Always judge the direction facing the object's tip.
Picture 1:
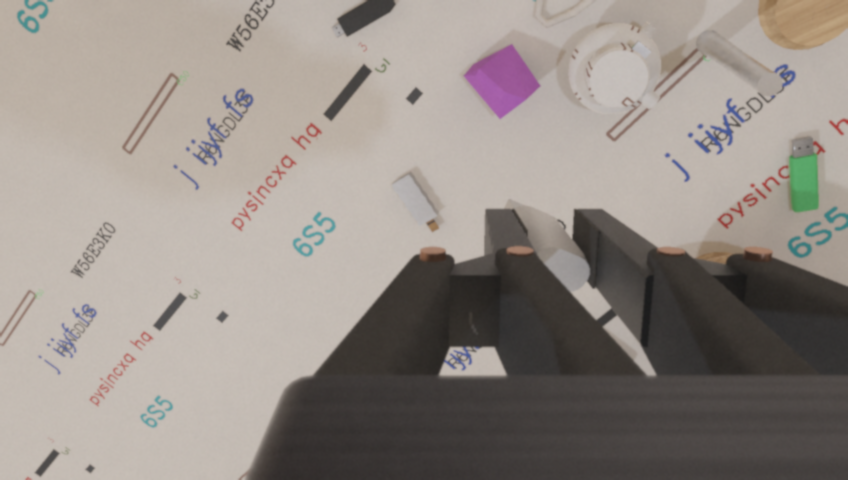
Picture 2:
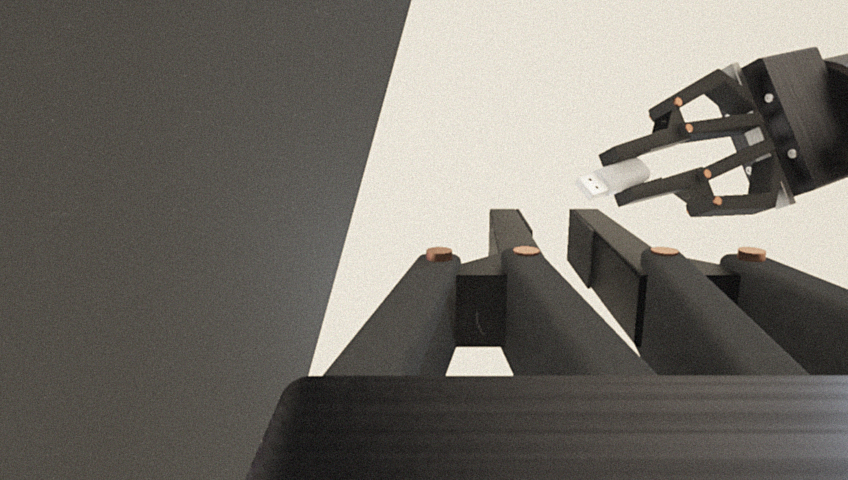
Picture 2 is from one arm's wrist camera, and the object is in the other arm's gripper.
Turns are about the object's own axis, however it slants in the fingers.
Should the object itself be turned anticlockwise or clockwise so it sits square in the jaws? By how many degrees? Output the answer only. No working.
Clockwise, 24.0 degrees
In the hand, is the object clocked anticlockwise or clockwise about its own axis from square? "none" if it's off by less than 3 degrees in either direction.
Anticlockwise
